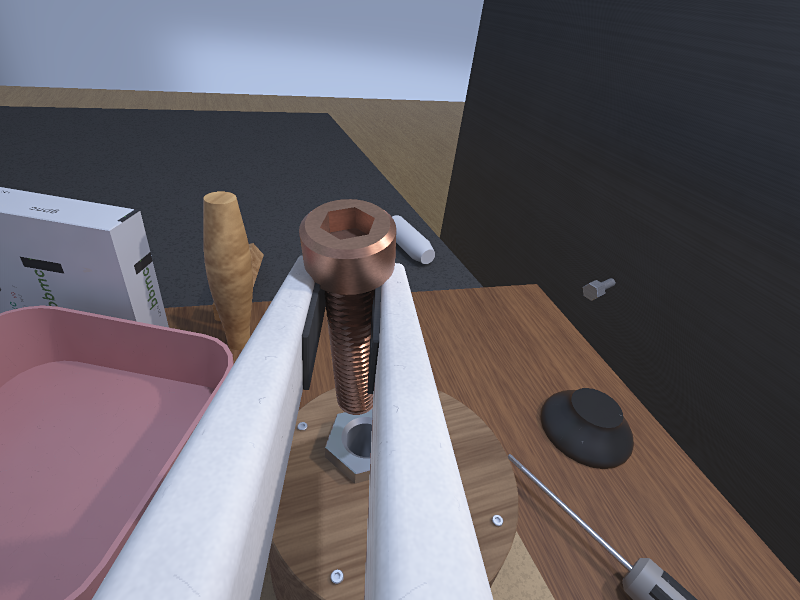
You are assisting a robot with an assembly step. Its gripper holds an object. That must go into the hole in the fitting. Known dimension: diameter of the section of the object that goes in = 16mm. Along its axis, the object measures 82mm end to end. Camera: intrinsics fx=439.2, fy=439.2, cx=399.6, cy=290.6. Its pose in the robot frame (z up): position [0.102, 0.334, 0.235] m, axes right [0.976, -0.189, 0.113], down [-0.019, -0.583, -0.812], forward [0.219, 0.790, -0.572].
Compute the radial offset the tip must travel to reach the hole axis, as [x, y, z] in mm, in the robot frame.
[5.7, 2.3, 0.0]
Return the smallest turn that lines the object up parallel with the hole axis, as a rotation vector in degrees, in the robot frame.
[-8, 6, 0]
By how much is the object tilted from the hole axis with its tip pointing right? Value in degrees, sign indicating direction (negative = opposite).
4
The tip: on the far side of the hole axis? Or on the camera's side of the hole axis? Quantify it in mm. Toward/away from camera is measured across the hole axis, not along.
camera's side, 3.4 mm
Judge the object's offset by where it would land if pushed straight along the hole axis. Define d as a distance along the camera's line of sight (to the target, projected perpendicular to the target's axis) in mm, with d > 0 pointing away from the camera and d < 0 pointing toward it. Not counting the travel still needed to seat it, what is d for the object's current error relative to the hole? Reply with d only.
-3.4
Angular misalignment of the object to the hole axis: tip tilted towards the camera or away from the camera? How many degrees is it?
away, 9°
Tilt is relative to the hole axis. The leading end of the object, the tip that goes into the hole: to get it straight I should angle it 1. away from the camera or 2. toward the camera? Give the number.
2
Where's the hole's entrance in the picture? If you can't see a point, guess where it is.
(365, 436)
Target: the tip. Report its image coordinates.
(357, 397)
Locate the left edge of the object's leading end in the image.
(338, 396)
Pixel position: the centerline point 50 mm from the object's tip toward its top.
(352, 308)
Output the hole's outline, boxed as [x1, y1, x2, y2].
[346, 420, 385, 454]
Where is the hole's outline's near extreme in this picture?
(364, 454)
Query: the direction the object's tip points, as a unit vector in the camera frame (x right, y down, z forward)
[-0.04, 0.71, 0.70]
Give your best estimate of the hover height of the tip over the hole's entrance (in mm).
28.2 mm
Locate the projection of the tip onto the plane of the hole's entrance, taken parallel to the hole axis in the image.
(353, 442)
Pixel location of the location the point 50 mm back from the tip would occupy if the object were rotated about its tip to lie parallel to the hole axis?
(365, 292)
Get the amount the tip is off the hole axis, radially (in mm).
6.1 mm
